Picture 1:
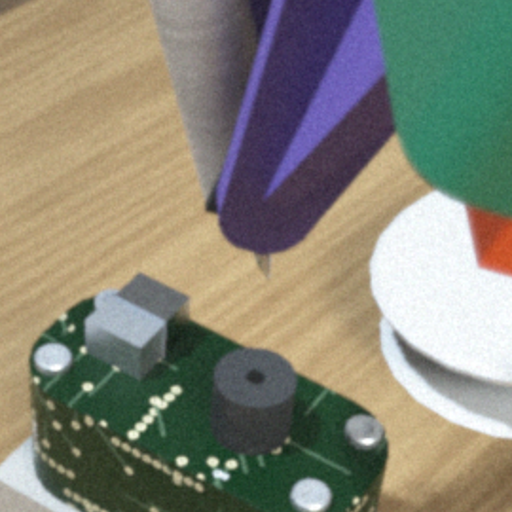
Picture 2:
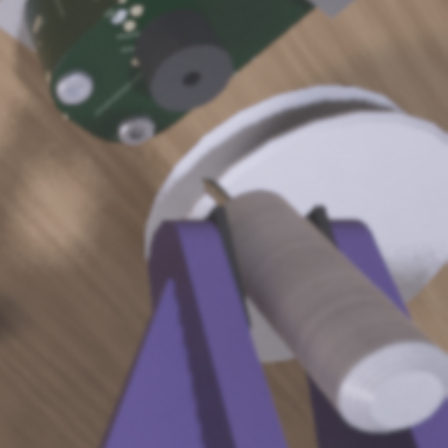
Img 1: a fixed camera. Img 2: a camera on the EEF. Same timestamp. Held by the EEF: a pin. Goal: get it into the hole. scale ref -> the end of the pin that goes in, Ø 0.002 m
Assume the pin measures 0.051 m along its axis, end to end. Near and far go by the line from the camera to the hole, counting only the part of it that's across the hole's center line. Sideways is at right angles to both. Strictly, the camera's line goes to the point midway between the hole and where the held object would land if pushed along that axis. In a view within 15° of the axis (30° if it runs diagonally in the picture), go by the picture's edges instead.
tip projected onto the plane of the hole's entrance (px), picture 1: [254, 405]
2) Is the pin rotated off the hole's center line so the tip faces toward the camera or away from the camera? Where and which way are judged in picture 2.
away
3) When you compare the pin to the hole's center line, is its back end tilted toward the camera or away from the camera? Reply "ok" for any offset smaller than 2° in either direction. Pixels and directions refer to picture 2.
toward
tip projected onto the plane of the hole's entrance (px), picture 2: [155, 76]
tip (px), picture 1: [268, 278]
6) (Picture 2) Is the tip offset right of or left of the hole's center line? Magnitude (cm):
left, 0.43 cm
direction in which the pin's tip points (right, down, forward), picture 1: [0.22, 0.66, 0.72]
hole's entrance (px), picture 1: [255, 377]
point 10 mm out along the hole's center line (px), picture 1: [261, 326]
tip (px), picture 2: [203, 177]
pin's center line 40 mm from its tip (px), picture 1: [202, 14]
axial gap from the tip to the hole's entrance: 2.42 cm
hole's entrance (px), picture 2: [191, 79]
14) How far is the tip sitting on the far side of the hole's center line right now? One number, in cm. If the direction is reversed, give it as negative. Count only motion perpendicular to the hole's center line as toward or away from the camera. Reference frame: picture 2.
-0.36
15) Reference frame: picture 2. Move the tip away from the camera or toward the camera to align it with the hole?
away
